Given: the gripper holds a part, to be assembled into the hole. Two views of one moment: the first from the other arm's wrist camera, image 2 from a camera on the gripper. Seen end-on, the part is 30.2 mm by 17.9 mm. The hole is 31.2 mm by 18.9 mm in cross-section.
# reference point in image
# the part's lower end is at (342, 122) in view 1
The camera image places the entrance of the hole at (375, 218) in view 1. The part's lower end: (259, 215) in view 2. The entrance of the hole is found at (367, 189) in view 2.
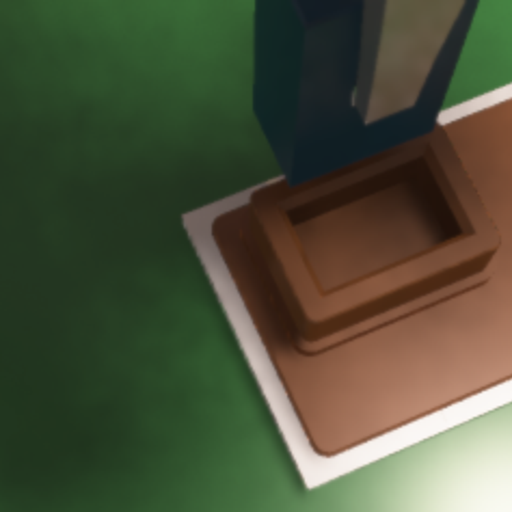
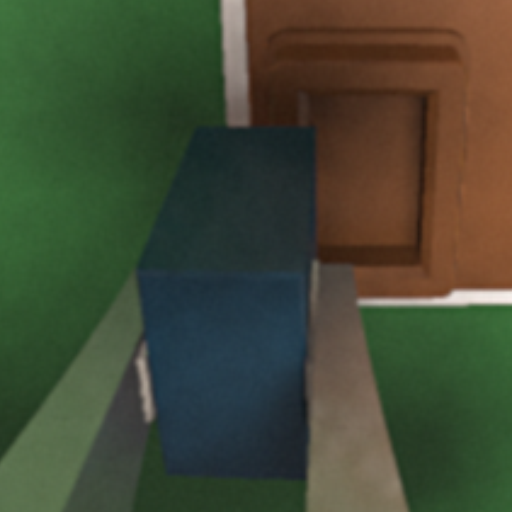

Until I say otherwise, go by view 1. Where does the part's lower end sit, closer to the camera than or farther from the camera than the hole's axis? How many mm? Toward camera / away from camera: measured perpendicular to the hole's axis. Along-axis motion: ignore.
Farther, 13.0 mm
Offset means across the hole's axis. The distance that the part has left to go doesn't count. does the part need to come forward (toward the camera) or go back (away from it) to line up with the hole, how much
forward, 13.0 mm
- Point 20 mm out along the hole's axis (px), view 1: (394, 160)
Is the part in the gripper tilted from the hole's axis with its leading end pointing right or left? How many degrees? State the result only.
Right, 1°
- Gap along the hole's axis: 8.4 mm
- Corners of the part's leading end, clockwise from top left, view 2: (200, 128), (313, 128), (314, 295), (212, 293)
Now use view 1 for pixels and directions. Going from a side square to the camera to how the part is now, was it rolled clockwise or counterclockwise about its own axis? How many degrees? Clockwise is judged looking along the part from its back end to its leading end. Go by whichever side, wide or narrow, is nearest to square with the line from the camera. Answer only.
Counterclockwise, 34°
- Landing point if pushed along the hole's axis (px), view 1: (337, 148)
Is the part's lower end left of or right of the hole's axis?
Left
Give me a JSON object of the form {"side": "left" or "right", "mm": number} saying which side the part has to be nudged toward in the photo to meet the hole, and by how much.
{"side": "right", "mm": 11.0}
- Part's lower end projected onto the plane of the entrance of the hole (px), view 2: (264, 192)
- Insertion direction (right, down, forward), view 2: [0.00, -0.43, 0.90]
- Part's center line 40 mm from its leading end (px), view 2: (229, 377)
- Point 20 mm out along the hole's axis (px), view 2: (372, 249)
